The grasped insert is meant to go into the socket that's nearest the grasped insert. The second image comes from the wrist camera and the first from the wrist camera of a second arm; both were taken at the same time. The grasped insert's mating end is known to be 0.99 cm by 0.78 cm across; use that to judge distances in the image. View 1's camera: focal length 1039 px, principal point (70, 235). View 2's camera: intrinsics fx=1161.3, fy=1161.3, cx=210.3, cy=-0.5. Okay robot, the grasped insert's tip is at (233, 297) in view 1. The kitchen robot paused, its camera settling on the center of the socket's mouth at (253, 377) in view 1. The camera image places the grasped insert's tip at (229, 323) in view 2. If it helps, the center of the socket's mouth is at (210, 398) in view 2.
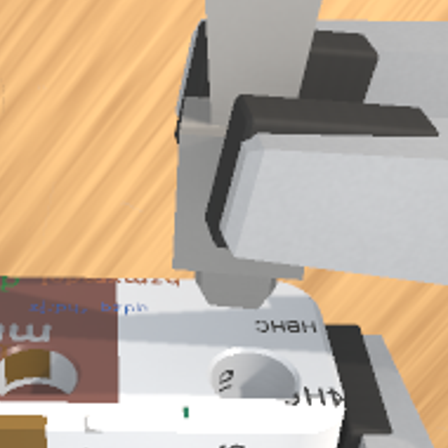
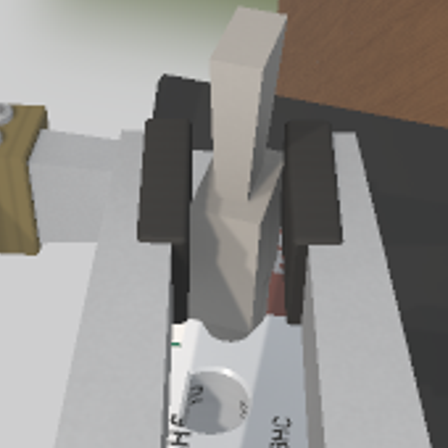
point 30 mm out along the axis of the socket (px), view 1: (281, 178)
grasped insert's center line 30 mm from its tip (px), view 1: (254, 75)
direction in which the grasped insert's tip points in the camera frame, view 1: [0.01, 0.83, 0.56]
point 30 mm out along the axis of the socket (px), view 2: (216, 235)
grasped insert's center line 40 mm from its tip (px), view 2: (246, 79)
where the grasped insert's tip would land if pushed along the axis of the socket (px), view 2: (226, 381)
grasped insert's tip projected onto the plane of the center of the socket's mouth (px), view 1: (225, 367)
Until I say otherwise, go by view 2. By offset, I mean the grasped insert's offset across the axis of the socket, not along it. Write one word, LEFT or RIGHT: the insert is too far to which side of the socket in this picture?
RIGHT
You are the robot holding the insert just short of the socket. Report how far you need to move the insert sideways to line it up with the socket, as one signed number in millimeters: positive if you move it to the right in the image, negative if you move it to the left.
-2.2 mm
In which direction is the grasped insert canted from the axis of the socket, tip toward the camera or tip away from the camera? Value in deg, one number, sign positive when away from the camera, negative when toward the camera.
-1
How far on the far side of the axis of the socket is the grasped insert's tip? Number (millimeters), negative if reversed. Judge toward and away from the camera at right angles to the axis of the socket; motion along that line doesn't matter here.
3.2
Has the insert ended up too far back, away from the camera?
Yes
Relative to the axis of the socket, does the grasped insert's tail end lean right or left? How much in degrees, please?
right, 1°
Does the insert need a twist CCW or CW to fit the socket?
It needs an 8° twist CCW.
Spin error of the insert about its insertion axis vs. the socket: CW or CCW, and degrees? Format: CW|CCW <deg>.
CW 8
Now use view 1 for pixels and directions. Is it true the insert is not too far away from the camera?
No
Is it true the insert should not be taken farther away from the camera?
Yes
